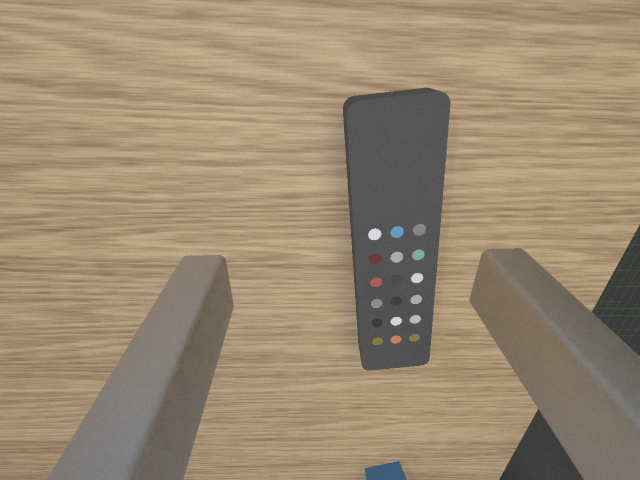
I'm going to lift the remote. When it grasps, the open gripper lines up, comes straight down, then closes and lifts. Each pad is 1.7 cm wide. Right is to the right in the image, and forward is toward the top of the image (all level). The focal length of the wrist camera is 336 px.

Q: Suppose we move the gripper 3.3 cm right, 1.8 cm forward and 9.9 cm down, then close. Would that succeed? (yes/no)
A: yes

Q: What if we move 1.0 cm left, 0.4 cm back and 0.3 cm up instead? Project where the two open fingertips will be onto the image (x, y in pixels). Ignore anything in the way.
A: [186, 304] and [435, 298]
